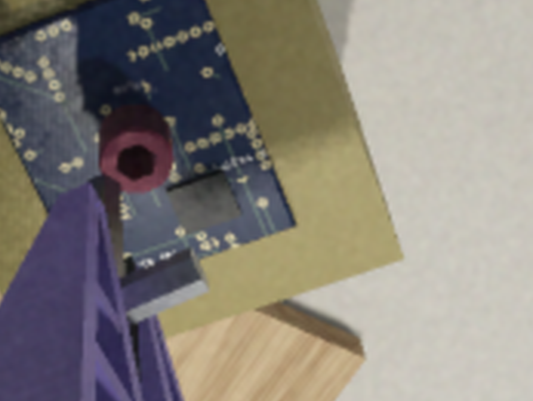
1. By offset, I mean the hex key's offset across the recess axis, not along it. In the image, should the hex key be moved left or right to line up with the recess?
Right

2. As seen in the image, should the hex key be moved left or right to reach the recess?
Right
